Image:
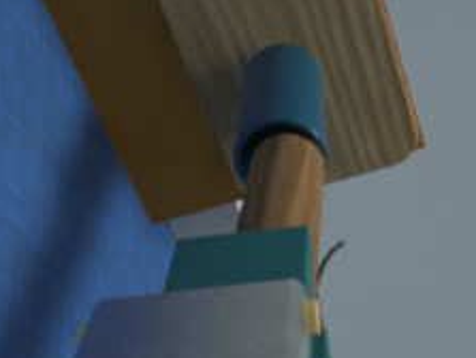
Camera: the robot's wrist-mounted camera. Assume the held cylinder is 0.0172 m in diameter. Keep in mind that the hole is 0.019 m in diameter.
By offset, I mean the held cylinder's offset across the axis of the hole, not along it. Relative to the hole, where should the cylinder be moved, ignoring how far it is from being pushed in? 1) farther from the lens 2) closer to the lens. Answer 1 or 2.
2

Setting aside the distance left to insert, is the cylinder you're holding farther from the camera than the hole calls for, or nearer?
Farther

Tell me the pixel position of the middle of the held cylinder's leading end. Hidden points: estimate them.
(287, 167)

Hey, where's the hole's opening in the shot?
(280, 160)

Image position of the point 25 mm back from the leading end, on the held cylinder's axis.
(279, 222)

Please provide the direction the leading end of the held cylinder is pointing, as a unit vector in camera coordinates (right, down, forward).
[0.02, -0.50, 0.86]

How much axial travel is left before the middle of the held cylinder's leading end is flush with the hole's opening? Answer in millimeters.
0.7 mm

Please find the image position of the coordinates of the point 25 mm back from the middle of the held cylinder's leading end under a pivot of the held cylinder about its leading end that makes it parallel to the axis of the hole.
(286, 224)

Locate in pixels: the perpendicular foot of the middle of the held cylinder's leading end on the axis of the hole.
(280, 161)
